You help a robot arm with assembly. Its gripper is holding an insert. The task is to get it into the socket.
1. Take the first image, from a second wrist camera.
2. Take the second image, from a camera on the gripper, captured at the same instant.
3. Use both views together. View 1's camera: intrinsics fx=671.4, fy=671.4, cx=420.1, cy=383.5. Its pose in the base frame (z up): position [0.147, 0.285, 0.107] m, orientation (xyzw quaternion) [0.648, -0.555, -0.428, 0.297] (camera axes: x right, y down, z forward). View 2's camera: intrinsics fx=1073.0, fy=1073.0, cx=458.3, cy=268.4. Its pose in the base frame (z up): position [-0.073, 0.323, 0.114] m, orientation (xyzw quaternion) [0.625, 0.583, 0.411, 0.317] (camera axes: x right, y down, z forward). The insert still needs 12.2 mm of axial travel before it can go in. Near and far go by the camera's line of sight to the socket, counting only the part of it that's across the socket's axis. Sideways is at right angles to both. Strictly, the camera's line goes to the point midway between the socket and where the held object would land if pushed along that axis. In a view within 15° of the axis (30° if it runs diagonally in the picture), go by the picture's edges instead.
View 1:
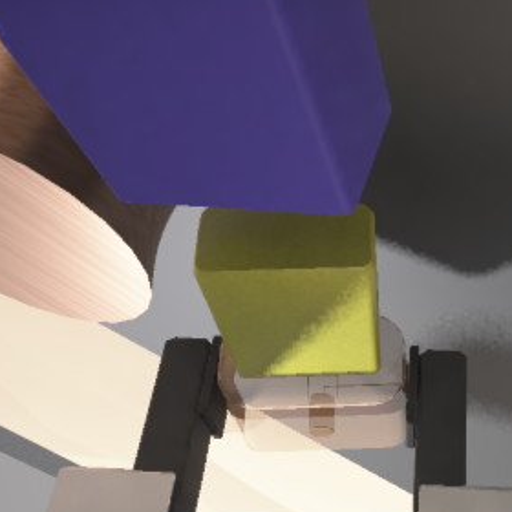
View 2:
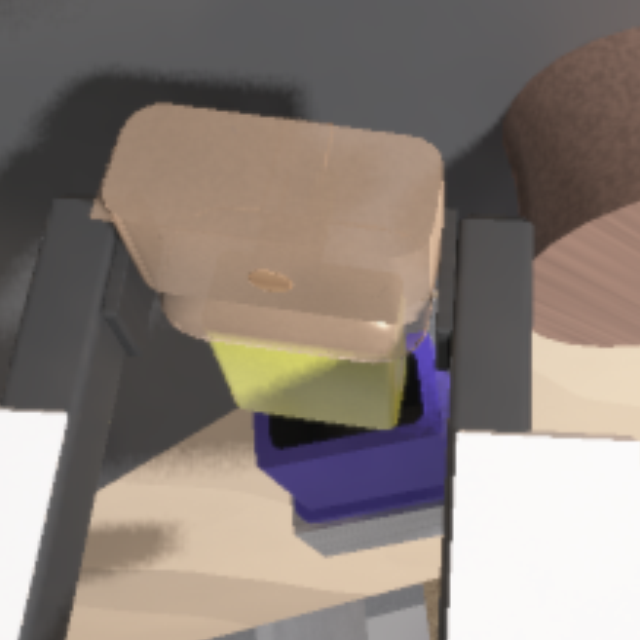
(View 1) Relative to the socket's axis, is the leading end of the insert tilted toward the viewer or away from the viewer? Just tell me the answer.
Toward

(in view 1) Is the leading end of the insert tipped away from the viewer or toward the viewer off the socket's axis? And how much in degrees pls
7° toward

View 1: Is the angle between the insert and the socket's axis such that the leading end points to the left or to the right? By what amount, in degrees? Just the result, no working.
9° right
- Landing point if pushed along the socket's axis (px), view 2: (344, 411)

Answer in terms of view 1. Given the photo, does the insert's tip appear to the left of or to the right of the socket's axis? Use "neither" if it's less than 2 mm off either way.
neither
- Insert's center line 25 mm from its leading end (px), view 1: (307, 335)
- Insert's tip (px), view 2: (322, 385)
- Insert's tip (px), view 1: (284, 236)
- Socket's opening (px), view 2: (343, 399)
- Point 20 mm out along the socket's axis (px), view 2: (307, 352)
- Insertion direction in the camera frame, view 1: [-0.16, -0.50, -0.85]
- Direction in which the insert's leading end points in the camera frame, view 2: [-0.03, 0.47, 0.88]
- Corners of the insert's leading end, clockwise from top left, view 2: (256, 342), (404, 362), (392, 431), (239, 409)

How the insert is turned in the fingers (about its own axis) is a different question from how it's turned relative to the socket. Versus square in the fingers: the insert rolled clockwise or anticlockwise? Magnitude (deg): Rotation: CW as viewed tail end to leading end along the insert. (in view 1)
6° clockwise
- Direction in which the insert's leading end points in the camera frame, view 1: [0.03, -0.47, -0.88]
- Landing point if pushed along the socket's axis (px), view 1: (250, 165)
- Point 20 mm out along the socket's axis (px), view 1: (306, 262)

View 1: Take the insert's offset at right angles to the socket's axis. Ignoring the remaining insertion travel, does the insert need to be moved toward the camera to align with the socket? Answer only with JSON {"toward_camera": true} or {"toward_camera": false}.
{"toward_camera": false}

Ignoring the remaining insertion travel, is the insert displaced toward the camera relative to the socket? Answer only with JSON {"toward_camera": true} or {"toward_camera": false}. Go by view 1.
{"toward_camera": true}

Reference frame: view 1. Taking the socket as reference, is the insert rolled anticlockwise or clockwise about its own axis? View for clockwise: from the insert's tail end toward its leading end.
Clockwise
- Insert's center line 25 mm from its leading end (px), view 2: (306, 313)
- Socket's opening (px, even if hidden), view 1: (254, 153)

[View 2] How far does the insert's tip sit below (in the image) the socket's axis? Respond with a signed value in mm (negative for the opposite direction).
2.2

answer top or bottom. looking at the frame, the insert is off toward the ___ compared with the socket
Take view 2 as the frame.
bottom

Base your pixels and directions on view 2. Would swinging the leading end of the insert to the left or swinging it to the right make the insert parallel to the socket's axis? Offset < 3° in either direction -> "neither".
Right
